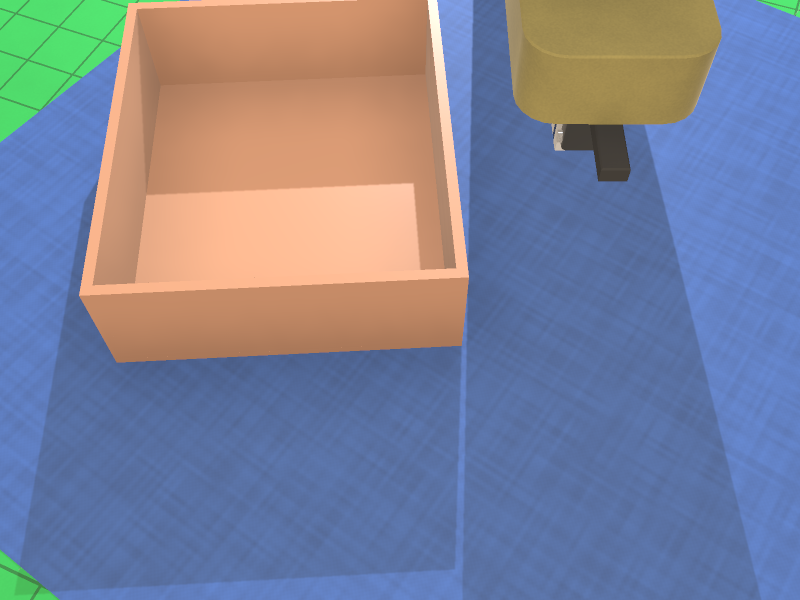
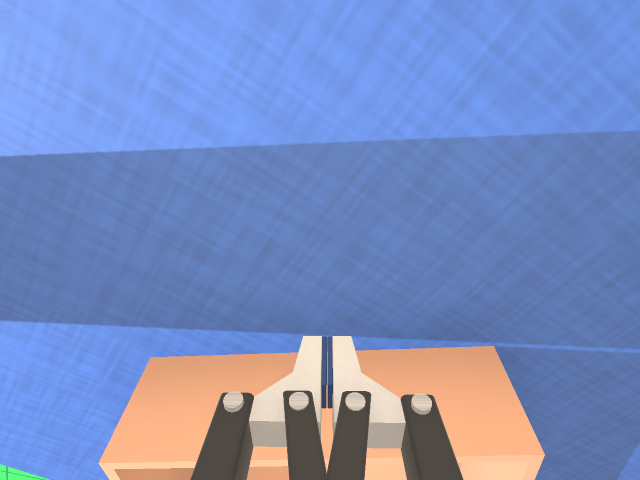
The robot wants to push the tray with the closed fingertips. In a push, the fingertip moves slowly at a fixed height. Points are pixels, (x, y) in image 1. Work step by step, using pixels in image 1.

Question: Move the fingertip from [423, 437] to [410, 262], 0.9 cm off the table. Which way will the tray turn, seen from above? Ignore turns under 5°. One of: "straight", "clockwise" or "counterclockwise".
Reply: Center of mass: [288, 177]
Looking along the push, its line passes 4.8 cm right of the center of mass.
Pushing on the right turns it counterclockwise.
Answer: counterclockwise
